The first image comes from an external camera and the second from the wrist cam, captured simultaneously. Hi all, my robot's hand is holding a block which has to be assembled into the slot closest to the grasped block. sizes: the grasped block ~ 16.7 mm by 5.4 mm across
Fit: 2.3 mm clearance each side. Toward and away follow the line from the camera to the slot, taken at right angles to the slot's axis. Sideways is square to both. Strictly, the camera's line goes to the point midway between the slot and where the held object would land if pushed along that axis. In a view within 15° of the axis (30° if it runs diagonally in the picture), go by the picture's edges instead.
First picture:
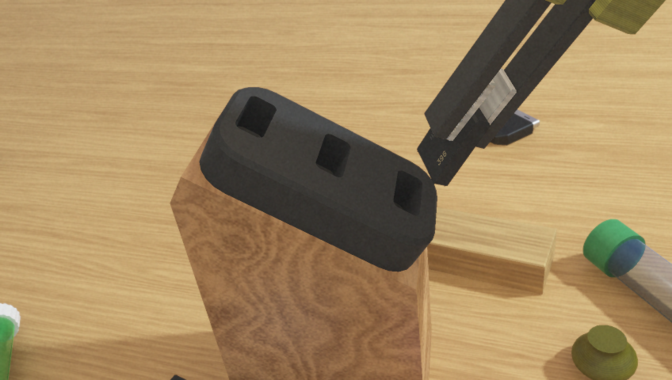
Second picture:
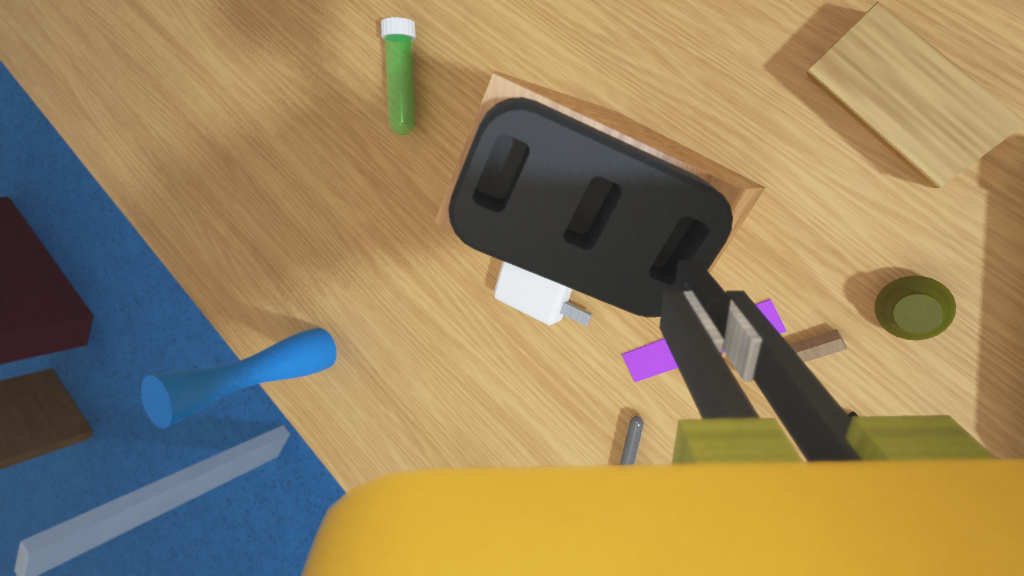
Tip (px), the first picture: (430,168)
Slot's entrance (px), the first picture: (408,192)
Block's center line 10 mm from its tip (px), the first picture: (446,145)
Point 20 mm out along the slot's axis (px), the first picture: (439,149)
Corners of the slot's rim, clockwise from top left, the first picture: (398,168), (423,180), (419,217), (392,204)
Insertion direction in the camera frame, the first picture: [-0.43, 0.68, 0.59]
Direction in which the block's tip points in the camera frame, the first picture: [-0.41, 0.71, 0.57]
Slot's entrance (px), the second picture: (678,251)
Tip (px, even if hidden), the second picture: (684,287)
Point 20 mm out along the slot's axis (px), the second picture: (699,280)
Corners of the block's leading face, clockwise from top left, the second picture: (678,260), (696,259), (689,313), (672,313)
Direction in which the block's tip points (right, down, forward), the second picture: [0.02, -0.40, 0.92]
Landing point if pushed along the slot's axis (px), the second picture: (669,265)
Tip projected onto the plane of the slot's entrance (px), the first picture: (407,200)

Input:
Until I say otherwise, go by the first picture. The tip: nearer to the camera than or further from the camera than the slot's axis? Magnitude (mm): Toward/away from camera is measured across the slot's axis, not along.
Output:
Nearer, 4.7 mm

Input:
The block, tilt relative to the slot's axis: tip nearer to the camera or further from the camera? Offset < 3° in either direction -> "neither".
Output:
neither

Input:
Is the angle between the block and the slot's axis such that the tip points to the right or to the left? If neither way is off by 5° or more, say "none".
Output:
none

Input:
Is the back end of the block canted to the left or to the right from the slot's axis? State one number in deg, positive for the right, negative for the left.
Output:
-2

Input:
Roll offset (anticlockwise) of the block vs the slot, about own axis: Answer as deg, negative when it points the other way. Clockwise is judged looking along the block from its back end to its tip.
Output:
+25

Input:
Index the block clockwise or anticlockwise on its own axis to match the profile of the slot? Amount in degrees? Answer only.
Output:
Clockwise, 25°

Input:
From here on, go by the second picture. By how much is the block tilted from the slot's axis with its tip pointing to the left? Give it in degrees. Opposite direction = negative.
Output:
-1

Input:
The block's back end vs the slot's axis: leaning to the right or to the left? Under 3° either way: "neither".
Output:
neither
